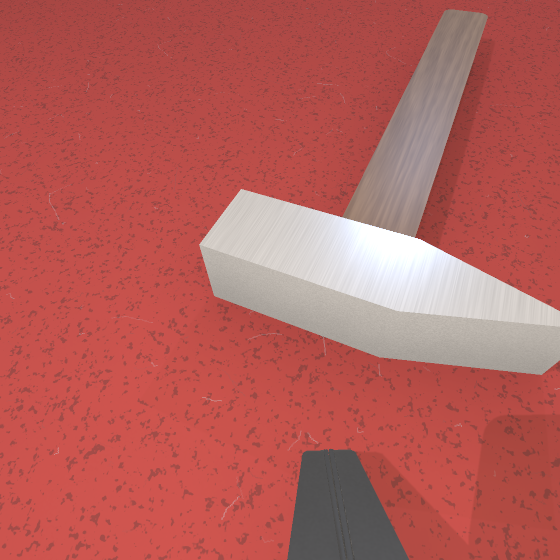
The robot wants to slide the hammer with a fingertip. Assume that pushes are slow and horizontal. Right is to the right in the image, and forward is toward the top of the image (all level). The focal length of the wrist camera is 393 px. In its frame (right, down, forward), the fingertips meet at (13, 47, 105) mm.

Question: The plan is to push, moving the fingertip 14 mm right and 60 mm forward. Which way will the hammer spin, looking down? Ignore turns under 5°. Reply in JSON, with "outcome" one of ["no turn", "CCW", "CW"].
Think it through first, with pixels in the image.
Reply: The push goes from (328, 455) to (353, 276).
In the image, it goes mostly up.
The center of mass is at (357, 256).
The push's line passes through the center of mass.
Pushing up, through the center of mass, slides it with almost no turn.
Answer: {"outcome": "no turn"}

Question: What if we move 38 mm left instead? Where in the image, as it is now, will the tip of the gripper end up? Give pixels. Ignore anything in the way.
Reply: (185, 456)
